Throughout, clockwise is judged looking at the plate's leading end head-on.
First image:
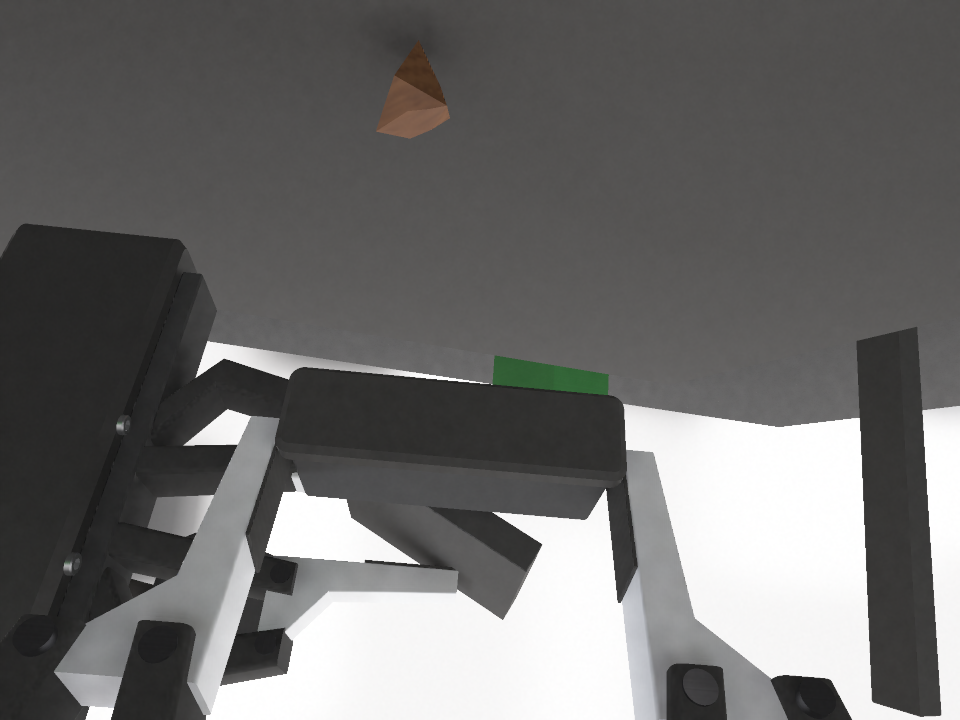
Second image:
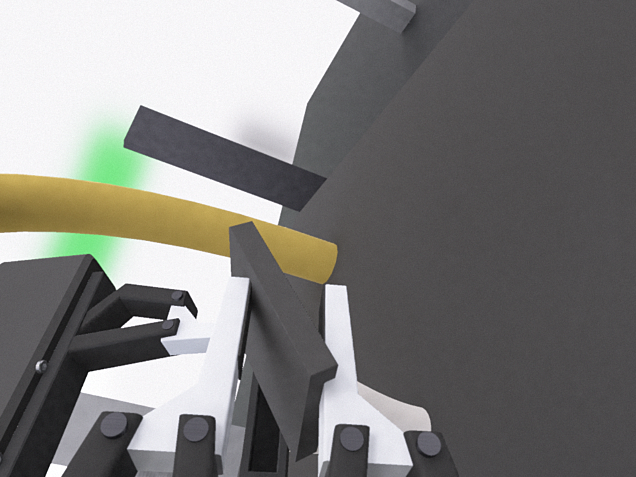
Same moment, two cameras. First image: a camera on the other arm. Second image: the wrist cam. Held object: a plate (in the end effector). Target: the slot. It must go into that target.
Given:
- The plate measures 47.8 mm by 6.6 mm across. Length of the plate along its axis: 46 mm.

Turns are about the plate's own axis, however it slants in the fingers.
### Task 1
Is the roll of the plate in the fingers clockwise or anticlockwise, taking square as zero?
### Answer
clockwise

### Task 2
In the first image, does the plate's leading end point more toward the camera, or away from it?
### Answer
toward
